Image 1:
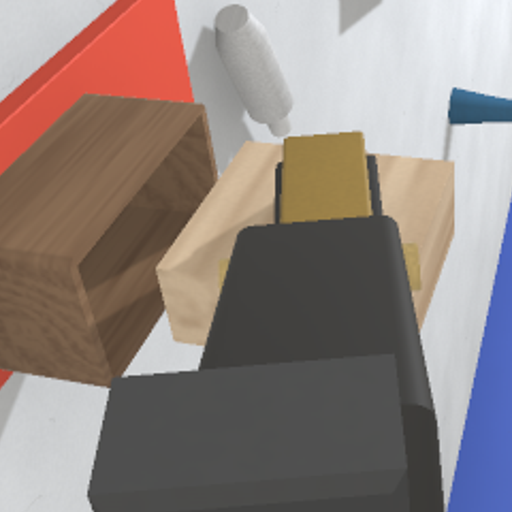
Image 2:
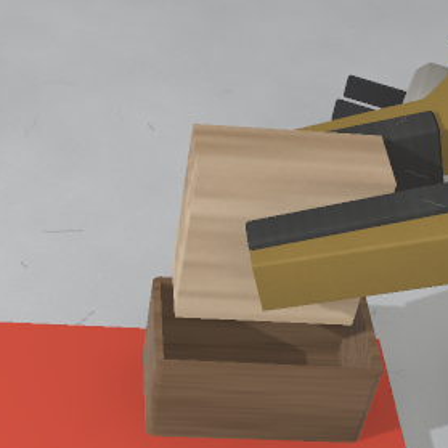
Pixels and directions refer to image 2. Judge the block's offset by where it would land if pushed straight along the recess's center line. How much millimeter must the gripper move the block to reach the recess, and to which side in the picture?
2.0 mm to the right
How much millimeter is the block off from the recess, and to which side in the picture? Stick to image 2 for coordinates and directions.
2.0 mm to the left
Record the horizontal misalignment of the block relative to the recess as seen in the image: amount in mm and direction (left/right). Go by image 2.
2.0 mm left
